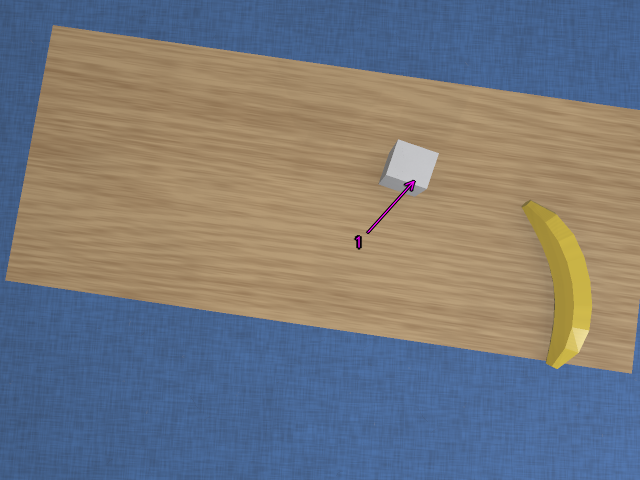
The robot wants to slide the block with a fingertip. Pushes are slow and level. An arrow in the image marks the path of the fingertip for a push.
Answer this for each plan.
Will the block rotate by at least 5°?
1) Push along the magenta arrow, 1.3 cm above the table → Yes.
